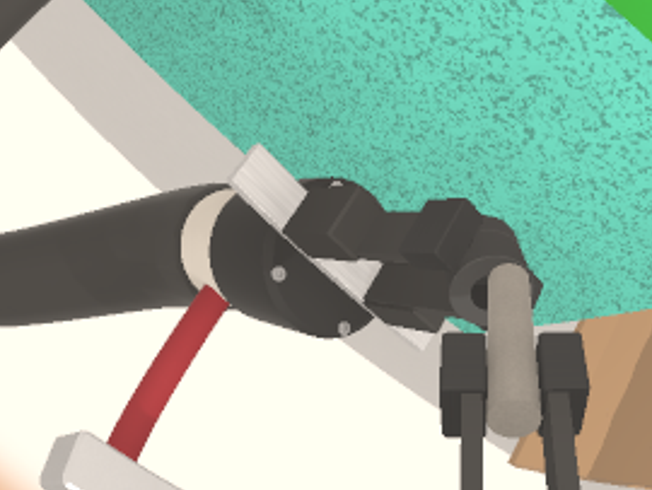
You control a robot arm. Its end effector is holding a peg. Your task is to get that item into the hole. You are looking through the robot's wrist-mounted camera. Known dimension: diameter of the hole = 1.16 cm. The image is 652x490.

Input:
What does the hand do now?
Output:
Tilt the peg's rear end 9 deg right and 4 deg to the far side, pivoting on its tip. Move the peg 0.50 cm left and 0.28 cm to the far side. Then slide it straight in.
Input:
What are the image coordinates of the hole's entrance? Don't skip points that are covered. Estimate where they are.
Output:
(492, 292)
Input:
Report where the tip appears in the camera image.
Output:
(508, 280)
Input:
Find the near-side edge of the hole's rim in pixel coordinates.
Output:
(486, 275)
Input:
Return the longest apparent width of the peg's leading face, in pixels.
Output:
41
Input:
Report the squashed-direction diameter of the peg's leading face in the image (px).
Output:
34
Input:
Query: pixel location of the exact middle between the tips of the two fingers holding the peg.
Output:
(510, 359)
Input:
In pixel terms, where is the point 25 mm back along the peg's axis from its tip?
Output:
(510, 338)
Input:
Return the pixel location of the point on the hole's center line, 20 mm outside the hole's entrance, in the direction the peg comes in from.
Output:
(505, 338)
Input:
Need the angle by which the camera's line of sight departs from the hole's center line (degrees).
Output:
35
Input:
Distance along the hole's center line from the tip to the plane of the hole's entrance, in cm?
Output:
0.10 cm
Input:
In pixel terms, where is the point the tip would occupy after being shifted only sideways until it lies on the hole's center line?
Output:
(492, 294)
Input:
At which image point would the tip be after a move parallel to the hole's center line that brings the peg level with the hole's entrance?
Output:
(508, 278)
